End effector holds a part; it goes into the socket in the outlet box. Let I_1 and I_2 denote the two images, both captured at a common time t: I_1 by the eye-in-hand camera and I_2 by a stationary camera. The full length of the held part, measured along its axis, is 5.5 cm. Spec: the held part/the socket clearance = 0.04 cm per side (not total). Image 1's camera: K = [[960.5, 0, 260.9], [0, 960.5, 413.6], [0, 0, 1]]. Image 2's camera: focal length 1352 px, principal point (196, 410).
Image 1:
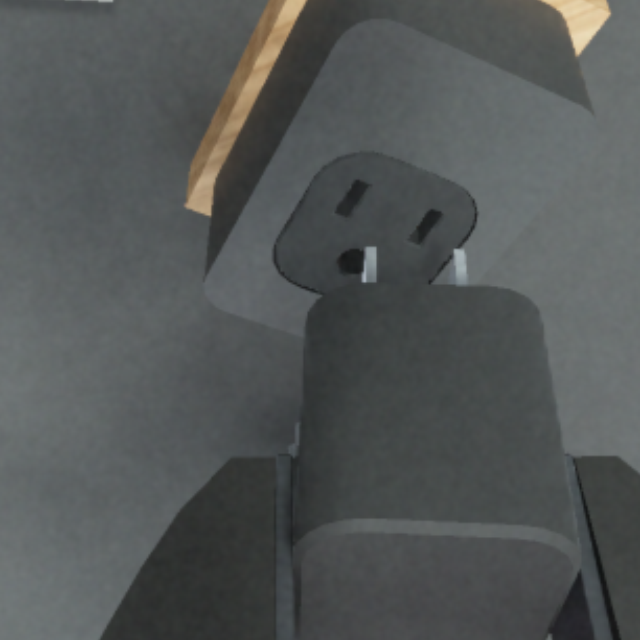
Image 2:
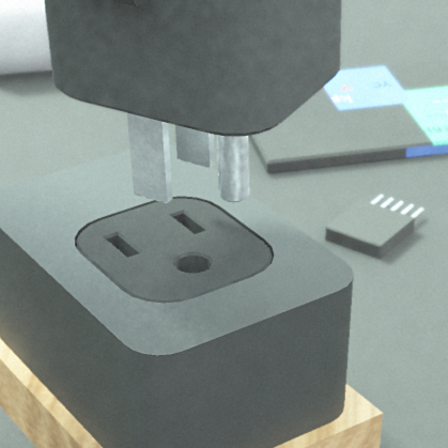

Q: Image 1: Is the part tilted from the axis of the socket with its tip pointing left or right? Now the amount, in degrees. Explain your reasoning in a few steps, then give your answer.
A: Tip at (409, 288)
50 mm back along its center line: (422, 579)
If it were straight, that would be at (434, 583)
The difference has a component of 11.7 px left
At about 8.5 px/mm, that's 11.7 / 8.5 = 1.4 mm
Its rear end leans asin(1.4 / 50) = 2° that way, so its tip points right
Final answer: 2 degrees right

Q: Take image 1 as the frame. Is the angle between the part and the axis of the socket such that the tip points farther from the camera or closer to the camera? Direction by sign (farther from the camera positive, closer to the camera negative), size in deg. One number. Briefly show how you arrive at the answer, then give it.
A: If it were straight, the part would be seen about 45° from end-on
It's seen about 43° from end-on
Its rear end leans 45 - 43 = 2° closer to the camera, so its tip points farther from the camera
Final answer: +2

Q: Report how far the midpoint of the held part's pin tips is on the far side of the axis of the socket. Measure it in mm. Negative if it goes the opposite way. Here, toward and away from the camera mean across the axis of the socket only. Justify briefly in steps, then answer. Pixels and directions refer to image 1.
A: Image 1: tip at (409, 288), socket at (372, 238)
Image 2: tip at (202, 187), socket at (173, 246)
Let g be the gap along the axis, d the offset away from image 1's camera, and s the offset to the right in image 1
s ≈ 5.0 mm
In image 1 it looks 7.9 mm out along the axis: 0.66 g + 0.75 d - 0.02 s = 7.9
In image 2 it looks 9.1 mm out along the axis: 0.86 g - 0.22 d + 0.46 s = 9.1
Solving: g = 8.7 mm, d = 3.0 mm
Final answer: +3.0

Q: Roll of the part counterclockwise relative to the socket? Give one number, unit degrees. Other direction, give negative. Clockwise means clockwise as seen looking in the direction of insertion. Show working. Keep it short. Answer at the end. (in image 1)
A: Across its tip, its midline runs from (362, 286) to (456, 289)
Matched to the socket, that would run from (367, 272) to (449, 303)
So it's rolled about 25° counterclockwise
Final answer: +25

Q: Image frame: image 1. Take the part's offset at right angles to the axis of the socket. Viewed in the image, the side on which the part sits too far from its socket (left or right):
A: Right
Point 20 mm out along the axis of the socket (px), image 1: (377, 332)
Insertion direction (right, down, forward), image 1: [0.04, -0.79, 0.62]
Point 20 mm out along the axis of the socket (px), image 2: (169, 132)
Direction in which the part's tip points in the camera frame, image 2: [0.05, 0.78, 0.63]
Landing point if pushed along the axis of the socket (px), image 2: (202, 235)
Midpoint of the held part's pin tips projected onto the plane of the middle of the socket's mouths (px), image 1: (405, 249)

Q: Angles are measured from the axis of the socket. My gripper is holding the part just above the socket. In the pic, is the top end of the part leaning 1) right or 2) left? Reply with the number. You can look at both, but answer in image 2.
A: 2

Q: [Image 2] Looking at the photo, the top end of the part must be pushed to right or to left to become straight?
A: right

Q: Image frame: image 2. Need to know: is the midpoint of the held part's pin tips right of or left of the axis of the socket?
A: Right

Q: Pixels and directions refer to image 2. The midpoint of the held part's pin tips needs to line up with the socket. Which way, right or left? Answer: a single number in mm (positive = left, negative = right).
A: +4.8

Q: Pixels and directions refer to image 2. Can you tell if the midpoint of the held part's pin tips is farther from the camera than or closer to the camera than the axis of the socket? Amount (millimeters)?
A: 3.3 mm farther

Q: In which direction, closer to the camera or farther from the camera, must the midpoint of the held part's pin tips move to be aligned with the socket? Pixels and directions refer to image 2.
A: Closer
